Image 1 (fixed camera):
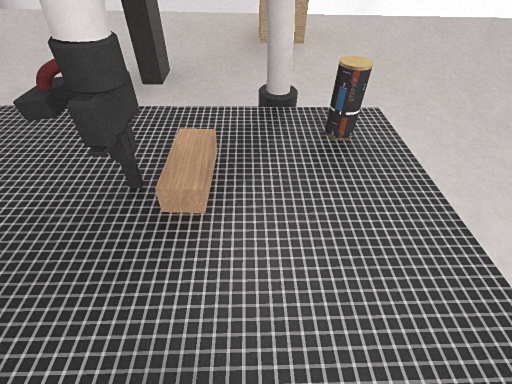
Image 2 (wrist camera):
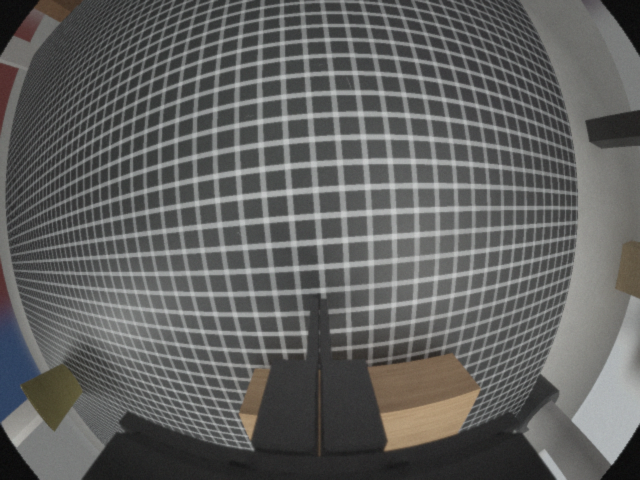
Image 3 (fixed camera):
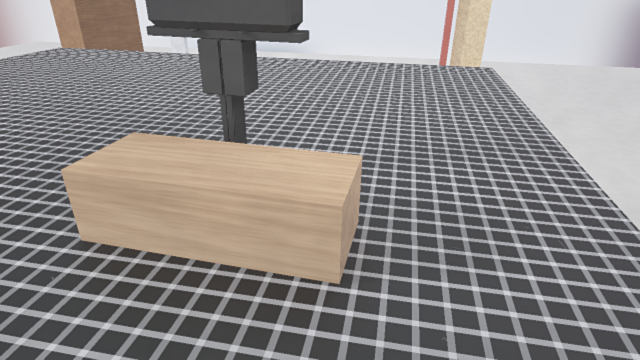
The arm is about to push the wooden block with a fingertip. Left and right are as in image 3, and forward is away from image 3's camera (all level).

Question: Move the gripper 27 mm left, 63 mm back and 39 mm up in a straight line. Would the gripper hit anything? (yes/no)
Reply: yes
